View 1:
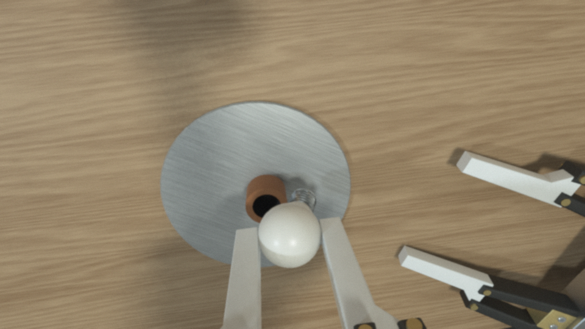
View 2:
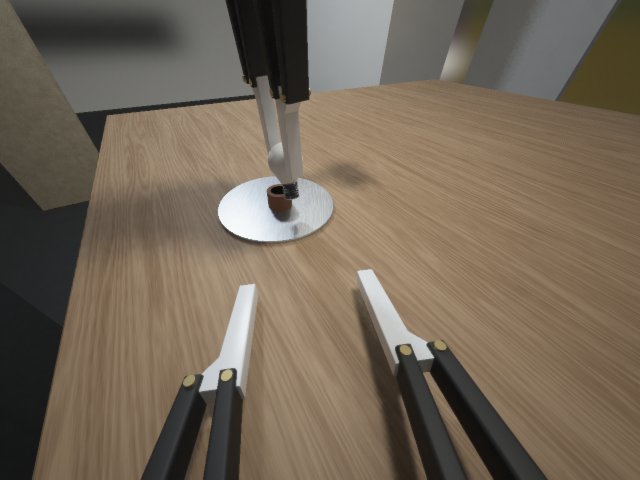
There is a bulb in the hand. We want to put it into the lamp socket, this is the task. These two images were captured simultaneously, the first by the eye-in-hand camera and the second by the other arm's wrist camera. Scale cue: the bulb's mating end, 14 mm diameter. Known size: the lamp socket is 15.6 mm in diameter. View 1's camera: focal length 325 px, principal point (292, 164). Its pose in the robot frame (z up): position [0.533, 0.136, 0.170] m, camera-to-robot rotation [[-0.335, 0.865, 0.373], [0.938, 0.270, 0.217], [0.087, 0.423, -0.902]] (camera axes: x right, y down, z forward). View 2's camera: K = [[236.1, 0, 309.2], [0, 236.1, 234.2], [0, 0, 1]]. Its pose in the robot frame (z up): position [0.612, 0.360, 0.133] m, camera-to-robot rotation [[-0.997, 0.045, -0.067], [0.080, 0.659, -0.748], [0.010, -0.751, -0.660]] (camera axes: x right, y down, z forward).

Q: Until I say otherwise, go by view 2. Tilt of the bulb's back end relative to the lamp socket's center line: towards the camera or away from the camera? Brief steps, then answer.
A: If it were straight, the bulb would be seen about 58° from end-on
It's seen about 75° from end-on
Its back end leans 75 - 58 = 17° away from the camera, so its leading end points towards the camera
Answer: away

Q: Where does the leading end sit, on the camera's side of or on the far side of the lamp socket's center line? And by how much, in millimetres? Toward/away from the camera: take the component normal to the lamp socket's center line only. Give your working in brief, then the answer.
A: View 2: leading end at (292, 197), lamp socket at (279, 190)
View 1: leading end at (304, 198), lamp socket at (266, 206)
Let g be the gap along the axis, d the offset away from view 2's camera, and s the offset to the right in view 2
s ≈ 11.2 mm
In view 2 it looks -7.2 mm out along the axis: 0.86 g + 0.51 d - 0.01 s = -7.2
In view 1 it looks 20.1 mm across the axis (right is positive): -0.95 d + 0.3 s = 20.1
Solving: g = 2.2 mm, d = -17.6 mm
Answer: 17.6 mm to the camera's side

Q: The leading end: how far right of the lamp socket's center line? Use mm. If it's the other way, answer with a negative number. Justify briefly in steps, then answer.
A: Leading end at (292, 197), lamp socket at (279, 190)
Gap along the axis ≈ 2.2 mm
Pushed straight in, it lands at (292, 200)
Its miss has a component of 12.5 px right
Scale that way ≈ 1.12 px/mm
Offset = 12.5 / 1.12 = 11.2 mm
Answer: 11.2

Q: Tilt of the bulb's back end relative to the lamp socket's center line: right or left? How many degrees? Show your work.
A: Leading end at (292, 197)
10 mm back along its center line: (290, 186)
If it were straight, that would be at (291, 187)
The difference has a component of 1.5 px left
At about 1.19 px/mm, that's 1.5 / 1.19 = 1.3 mm
Its back end leans asin(1.3 / 10) = 7° that way, so its leading end points right
Answer: 7° left

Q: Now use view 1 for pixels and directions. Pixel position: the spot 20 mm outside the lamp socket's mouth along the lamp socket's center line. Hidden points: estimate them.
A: (267, 228)

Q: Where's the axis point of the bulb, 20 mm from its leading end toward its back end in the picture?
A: (295, 220)

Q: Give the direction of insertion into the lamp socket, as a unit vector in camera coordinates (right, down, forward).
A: [-0.09, -0.42, 0.90]

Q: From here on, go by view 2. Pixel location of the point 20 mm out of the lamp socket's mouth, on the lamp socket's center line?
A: (277, 170)

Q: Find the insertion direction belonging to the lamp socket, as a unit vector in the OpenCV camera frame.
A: [-0.01, 0.75, 0.66]

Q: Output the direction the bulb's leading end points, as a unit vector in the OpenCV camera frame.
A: [0.15, 0.90, 0.41]

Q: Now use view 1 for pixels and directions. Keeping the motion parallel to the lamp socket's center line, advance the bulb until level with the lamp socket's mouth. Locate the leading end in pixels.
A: (303, 196)

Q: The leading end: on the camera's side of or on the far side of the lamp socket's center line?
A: camera's side

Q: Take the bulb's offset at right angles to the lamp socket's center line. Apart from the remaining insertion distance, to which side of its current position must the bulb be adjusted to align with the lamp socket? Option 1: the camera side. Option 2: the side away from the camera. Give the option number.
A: 2
